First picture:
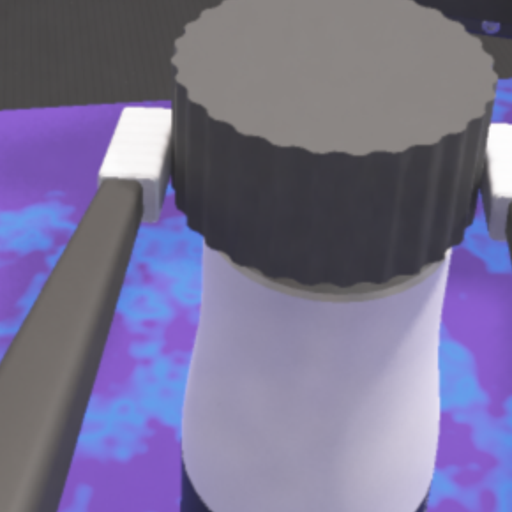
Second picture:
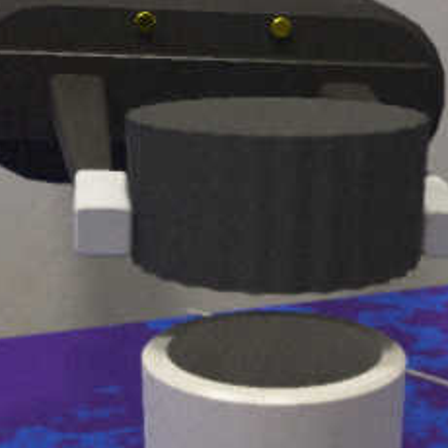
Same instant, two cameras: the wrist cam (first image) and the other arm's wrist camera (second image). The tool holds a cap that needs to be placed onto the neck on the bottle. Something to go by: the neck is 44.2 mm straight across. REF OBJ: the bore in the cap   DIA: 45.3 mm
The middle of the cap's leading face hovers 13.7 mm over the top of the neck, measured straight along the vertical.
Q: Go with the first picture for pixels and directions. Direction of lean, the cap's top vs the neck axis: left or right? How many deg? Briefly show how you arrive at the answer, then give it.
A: Leading end at (323, 182)
20 mm back along its center line: (332, 78)
If it were straight, that would be at (332, 78)
The difference has a component of 0.0 px right
At about 6.49 px/mm, that's 0.0 / 6.49 = 0.0 mm
Its top leans asin(0.0 / 20) = 0° that way
Answer: 0°

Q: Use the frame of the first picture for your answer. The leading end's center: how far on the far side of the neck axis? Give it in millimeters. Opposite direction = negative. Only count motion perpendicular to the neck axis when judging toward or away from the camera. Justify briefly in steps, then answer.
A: The first picture: leading end at (323, 182), neck at (328, 211)
The second picture: leading end at (274, 253), neck at (274, 348)
Let g be the gap along the axis, d the offset away from the first picture's camera, and s the offset to the right in the first picture
s ≈ -1.3 mm
In the first picture it looks 4.5 mm out along the axis: 0.78 g + 0.62 d = 4.5
In the second picture it looks 16.3 mm out along the axis: 0.94 g - 0.33 d - 0.05 s = 16.3
Solving: g = 13.7 mm, d = -10.0 mm
Answer: -10.0

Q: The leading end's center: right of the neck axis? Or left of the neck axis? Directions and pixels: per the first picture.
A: Left
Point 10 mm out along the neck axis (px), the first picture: (332, 165)
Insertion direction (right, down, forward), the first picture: [-0.04, 0.86, 0.50]
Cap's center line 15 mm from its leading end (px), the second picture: (276, 166)
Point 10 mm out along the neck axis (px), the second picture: (274, 291)
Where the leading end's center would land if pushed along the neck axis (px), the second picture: (273, 329)
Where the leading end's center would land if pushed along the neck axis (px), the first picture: (317, 247)
